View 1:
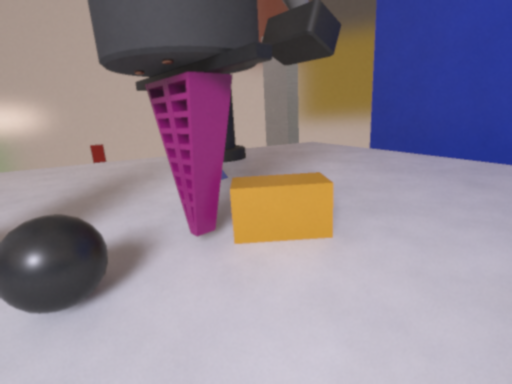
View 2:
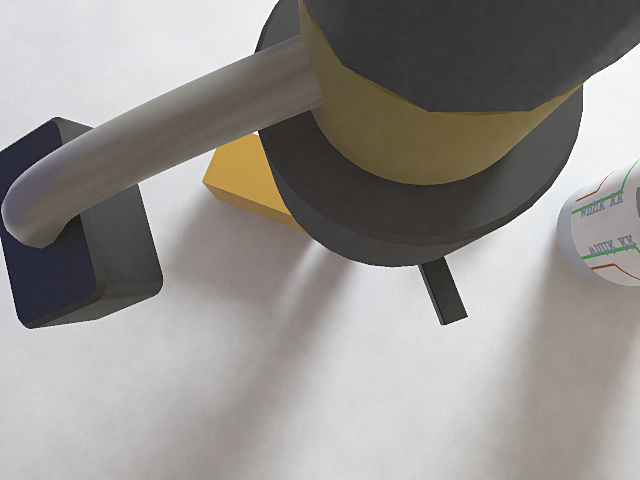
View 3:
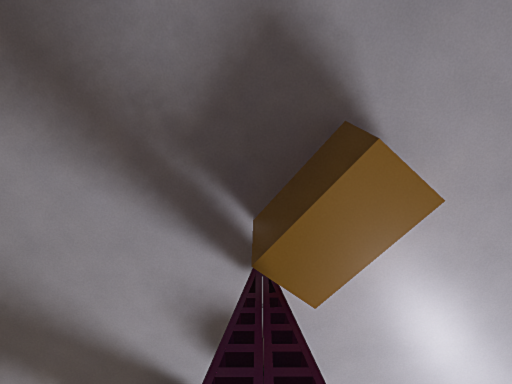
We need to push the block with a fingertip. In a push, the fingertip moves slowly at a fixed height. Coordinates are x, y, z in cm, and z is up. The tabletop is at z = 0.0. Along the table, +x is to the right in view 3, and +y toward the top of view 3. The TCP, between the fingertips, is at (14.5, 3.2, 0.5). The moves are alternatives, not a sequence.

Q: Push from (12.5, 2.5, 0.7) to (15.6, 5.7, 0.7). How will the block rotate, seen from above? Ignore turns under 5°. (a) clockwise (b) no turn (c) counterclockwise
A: b

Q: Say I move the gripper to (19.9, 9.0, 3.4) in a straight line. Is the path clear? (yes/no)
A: no

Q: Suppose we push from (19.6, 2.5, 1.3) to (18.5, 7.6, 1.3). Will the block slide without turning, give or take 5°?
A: No

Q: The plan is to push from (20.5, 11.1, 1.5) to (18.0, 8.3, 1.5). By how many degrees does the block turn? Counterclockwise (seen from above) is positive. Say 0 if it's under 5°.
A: 0

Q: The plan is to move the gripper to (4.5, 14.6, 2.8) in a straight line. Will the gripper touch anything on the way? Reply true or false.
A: false

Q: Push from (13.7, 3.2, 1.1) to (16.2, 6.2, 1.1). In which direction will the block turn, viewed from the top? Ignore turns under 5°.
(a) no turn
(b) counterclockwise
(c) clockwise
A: a

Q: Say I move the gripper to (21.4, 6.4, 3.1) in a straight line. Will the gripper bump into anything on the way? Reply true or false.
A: true

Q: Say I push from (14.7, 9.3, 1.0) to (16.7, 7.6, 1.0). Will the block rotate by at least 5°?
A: No

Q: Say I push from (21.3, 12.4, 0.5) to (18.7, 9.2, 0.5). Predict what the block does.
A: It slides along with almost no turn.
